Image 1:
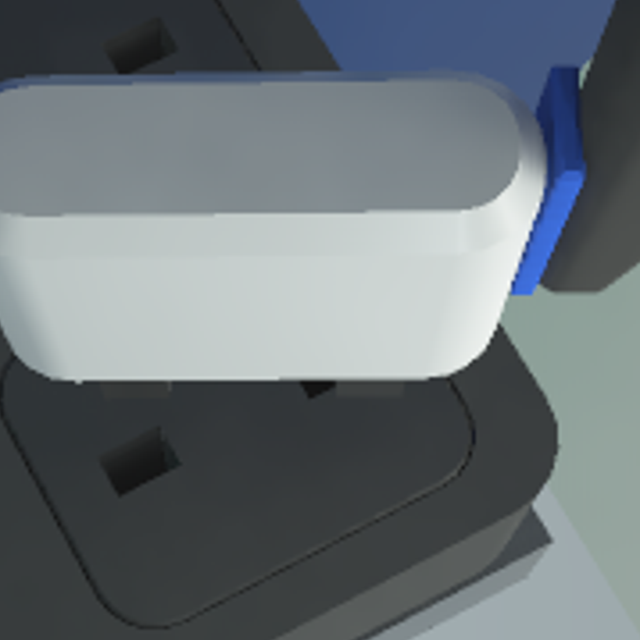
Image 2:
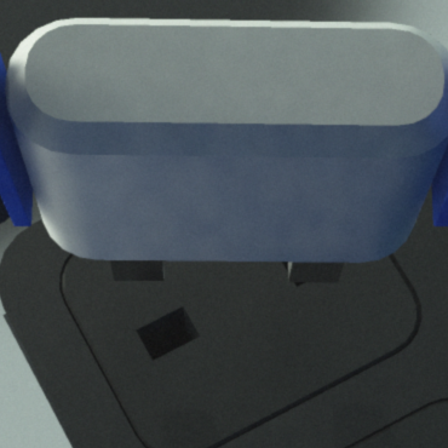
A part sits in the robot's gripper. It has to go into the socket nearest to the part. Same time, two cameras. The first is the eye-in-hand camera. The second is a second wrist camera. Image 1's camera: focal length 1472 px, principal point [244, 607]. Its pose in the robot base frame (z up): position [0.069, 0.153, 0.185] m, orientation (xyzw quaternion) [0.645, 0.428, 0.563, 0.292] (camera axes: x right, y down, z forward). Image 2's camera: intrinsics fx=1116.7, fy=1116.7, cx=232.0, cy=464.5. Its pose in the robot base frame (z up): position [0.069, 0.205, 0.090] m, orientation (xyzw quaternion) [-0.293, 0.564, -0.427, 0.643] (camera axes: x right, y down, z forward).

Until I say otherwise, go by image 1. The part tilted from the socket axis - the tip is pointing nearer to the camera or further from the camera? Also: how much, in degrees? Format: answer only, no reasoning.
Further, 1°
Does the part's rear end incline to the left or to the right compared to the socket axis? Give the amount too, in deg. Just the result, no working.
Left, 1°
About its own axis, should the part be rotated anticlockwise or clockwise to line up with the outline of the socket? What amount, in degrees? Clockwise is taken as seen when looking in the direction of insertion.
Anticlockwise, 28°
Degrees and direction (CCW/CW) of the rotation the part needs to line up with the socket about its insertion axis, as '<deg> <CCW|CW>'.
28 CCW
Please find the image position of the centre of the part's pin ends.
[252, 380]
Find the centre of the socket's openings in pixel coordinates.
[234, 412]
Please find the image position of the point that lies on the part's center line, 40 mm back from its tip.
[241, 171]
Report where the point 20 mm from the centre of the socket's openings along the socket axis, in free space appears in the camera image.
[232, 333]
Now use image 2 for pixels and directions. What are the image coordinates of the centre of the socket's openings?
[240, 296]
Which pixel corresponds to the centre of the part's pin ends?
[226, 268]
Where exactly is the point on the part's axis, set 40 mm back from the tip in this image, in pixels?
[234, 94]
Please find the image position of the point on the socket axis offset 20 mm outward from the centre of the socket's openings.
[241, 234]
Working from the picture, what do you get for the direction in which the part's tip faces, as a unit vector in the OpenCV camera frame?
[-0.02, 0.23, 0.97]
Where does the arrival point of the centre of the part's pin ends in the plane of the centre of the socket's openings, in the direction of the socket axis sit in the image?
[226, 295]
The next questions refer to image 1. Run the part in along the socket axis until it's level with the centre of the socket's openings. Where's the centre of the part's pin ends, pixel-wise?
[252, 413]
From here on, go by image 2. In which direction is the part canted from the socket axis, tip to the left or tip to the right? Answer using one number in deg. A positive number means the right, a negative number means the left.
-1
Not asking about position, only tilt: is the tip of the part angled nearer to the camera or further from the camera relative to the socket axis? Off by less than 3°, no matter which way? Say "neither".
neither
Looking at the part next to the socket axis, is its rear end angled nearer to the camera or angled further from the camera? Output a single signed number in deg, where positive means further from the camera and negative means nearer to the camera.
+1
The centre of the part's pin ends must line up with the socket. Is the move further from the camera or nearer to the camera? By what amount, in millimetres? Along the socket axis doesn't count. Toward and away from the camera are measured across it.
0 mm
